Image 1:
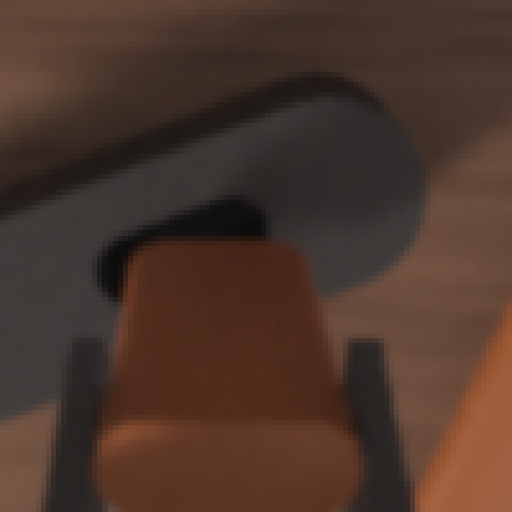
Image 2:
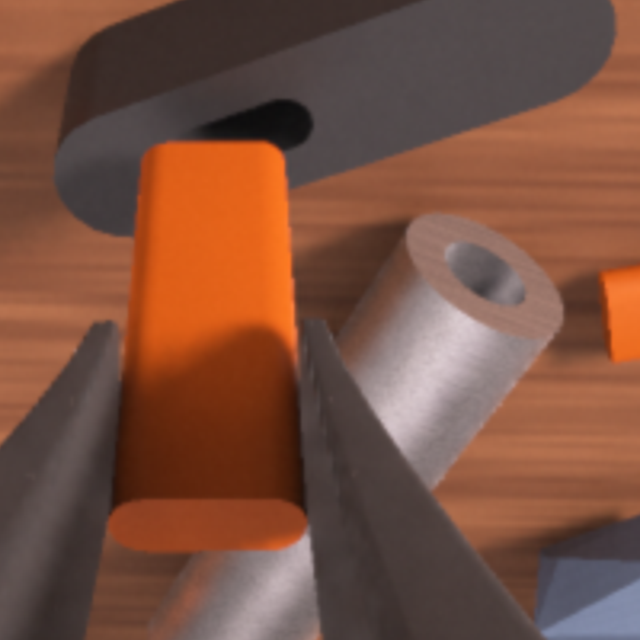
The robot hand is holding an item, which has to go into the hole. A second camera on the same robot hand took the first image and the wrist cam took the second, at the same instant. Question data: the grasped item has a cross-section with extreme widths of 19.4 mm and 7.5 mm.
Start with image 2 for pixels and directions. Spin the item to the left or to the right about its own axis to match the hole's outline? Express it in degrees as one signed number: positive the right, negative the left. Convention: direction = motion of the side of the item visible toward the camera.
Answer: -22
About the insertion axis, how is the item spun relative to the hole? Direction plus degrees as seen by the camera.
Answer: CW 22°
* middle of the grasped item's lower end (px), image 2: [212, 165]
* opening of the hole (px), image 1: [182, 251]
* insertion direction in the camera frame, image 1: [0.00, -0.24, 0.97]
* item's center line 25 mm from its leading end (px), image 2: [211, 282]
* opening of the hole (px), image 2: [243, 138]
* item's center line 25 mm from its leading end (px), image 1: [222, 336]
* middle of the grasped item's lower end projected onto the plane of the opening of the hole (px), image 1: [219, 259]
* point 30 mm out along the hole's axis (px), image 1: [178, 319]
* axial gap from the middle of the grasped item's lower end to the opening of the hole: 0.80 cm
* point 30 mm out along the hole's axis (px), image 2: [245, 272]
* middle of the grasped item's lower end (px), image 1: [220, 275]
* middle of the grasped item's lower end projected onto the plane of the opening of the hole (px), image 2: [213, 133]
